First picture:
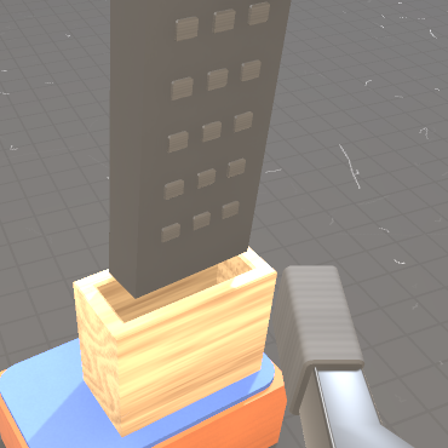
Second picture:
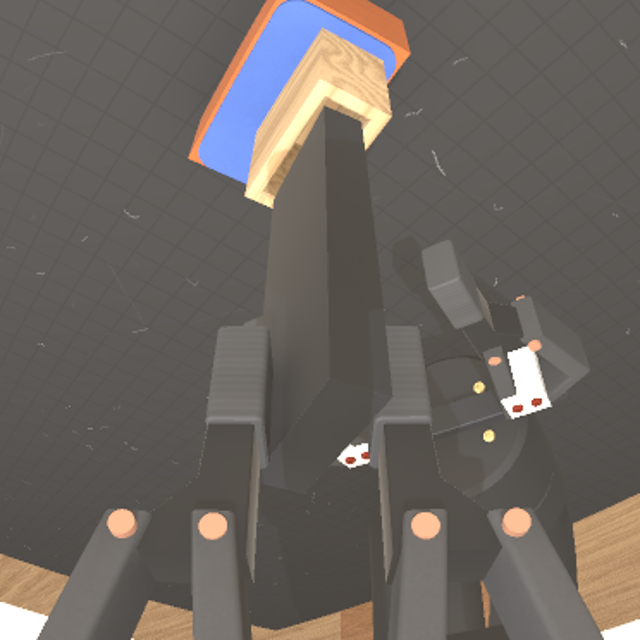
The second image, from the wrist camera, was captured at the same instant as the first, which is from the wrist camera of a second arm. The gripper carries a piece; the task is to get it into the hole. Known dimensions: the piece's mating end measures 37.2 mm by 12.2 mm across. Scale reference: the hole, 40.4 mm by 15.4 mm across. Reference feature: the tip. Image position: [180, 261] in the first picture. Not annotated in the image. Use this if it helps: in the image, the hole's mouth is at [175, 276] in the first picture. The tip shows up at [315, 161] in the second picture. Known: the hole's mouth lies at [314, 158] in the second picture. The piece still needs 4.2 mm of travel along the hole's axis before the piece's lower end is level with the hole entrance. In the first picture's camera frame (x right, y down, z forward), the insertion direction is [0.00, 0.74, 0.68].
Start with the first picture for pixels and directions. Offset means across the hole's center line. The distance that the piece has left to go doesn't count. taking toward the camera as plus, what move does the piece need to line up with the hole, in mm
+1.1 mm
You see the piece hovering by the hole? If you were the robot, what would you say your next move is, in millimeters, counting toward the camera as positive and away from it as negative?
+1.1 mm
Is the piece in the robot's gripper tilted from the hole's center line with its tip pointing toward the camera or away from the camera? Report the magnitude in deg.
2° toward
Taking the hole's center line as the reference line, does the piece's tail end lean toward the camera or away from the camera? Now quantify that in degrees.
2° away
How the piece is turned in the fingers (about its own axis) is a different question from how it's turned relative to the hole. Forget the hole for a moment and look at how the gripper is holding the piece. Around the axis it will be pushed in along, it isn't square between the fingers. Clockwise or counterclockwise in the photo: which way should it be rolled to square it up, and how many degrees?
counterclockwise, 26 degrees
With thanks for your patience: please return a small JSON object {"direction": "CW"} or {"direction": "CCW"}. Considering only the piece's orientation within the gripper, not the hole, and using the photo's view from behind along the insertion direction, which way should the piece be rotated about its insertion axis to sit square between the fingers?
{"direction": "CCW"}
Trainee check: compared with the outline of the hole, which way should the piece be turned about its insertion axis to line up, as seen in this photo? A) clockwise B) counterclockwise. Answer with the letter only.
A
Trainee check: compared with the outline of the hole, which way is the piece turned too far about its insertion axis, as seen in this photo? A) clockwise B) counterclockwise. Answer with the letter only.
B
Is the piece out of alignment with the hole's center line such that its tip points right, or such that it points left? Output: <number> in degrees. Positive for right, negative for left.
-2
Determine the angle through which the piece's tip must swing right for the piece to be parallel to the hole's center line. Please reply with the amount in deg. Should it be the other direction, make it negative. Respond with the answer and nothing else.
2
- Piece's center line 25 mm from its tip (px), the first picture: [187, 181]
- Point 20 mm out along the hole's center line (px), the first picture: [177, 216]
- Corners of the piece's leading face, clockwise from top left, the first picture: [109, 272], [219, 229], [247, 251], [135, 299]
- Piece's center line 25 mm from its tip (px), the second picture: [315, 208]
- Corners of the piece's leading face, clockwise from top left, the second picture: [324, 105], [361, 121], [307, 213], [273, 200]
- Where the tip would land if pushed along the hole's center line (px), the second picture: [315, 154]
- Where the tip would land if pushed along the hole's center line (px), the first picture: [179, 273]
